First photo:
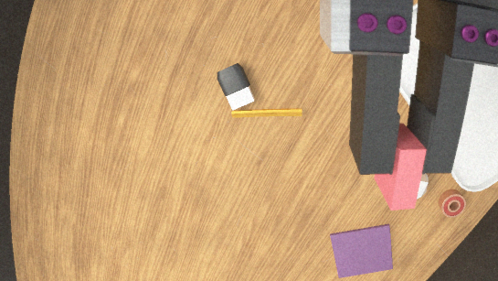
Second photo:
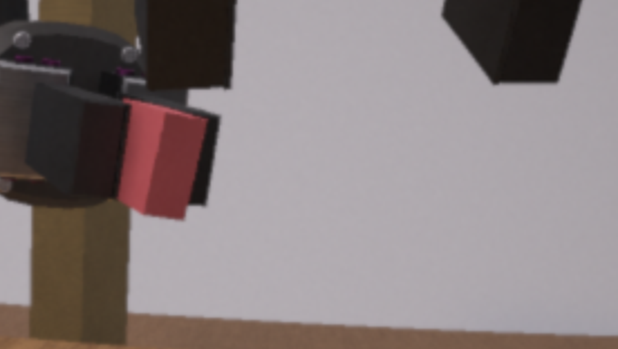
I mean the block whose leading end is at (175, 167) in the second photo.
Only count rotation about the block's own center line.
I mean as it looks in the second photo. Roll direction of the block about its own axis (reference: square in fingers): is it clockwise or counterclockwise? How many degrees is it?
clockwise, 4.0 deg
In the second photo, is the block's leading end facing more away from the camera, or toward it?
toward
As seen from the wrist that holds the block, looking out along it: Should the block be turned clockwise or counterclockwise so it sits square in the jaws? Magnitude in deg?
clockwise, 4.0 deg
